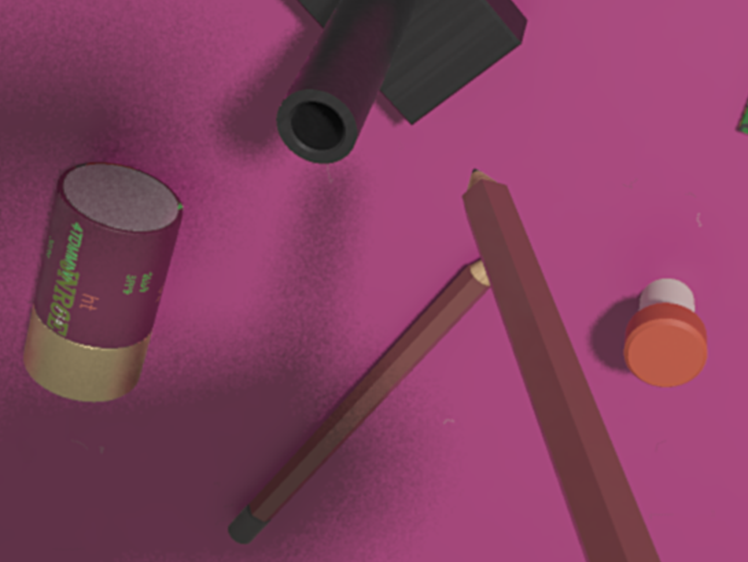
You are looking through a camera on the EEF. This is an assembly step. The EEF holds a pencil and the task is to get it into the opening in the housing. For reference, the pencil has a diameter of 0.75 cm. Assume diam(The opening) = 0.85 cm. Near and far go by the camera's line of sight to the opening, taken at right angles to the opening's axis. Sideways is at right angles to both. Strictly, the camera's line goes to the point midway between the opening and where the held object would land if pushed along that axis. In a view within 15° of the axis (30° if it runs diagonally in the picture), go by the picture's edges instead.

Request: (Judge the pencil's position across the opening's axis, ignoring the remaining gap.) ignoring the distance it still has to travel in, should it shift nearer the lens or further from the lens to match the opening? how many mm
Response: further from the lens, 17.0 mm
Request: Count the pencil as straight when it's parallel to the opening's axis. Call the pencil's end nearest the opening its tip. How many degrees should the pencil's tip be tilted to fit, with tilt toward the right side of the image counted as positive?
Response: 15°
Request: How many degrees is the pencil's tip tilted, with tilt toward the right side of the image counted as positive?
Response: -15°
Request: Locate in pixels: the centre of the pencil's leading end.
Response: (475, 170)
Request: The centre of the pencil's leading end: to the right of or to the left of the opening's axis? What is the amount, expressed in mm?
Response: right, 24.1 mm
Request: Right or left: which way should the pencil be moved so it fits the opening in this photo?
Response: left
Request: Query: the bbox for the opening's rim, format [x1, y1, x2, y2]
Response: [290, 102, 343, 151]
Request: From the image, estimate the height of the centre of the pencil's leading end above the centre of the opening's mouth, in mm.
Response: 23.8 mm
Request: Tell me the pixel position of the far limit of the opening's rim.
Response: (309, 149)
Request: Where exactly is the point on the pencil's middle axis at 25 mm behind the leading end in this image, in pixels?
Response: (507, 256)
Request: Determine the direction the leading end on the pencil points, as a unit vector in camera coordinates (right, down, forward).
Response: [-0.29, -0.61, 0.74]
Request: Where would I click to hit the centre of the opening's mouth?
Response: (316, 127)
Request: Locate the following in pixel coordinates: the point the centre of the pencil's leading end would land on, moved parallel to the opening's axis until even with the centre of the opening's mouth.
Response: (493, 101)
